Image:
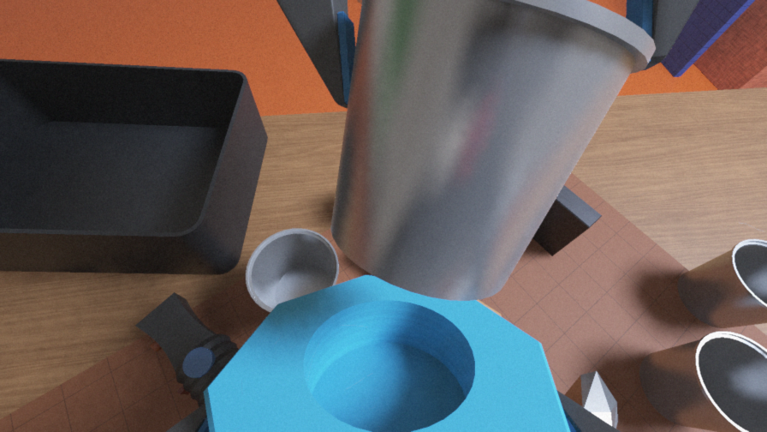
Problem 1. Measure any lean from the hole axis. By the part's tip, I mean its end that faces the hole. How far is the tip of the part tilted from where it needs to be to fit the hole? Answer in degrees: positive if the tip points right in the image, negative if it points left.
-14°
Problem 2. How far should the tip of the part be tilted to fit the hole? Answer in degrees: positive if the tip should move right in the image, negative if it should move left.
+14°
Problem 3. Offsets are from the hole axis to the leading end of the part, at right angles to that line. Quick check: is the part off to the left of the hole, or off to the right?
It's off to the right.
